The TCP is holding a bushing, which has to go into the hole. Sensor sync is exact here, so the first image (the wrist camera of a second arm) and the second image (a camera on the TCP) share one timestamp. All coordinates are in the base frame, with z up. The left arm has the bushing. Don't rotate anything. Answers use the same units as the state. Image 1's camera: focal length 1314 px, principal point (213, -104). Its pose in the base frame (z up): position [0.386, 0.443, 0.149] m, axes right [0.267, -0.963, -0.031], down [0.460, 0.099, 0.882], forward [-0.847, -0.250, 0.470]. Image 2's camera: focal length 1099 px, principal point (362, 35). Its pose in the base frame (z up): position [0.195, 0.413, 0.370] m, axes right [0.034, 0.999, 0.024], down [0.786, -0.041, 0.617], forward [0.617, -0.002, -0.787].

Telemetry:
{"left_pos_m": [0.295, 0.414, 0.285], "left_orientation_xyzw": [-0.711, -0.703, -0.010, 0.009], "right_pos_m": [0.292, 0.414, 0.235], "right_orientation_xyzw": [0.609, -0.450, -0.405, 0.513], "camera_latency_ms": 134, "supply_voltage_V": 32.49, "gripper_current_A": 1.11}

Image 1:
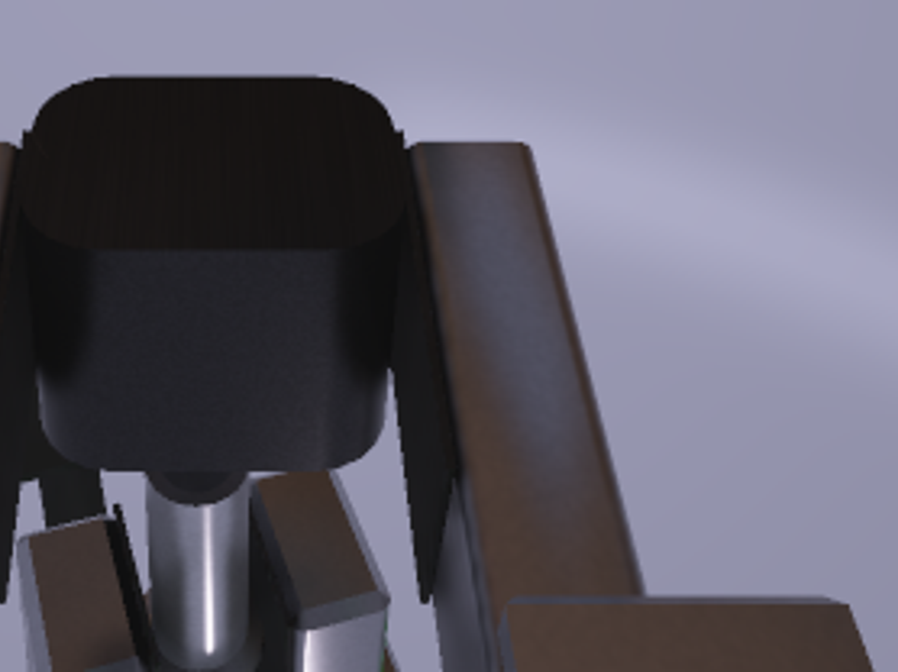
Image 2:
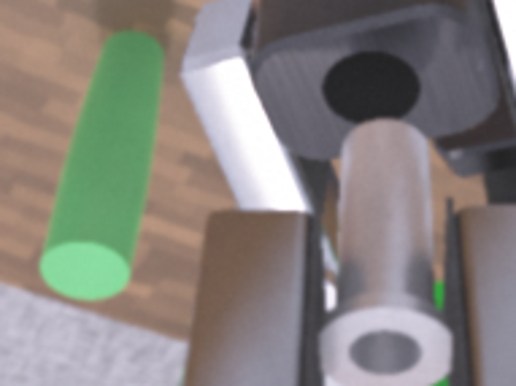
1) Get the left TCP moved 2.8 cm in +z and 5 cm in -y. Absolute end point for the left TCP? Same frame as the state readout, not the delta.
[0.295, 0.364, 0.313]
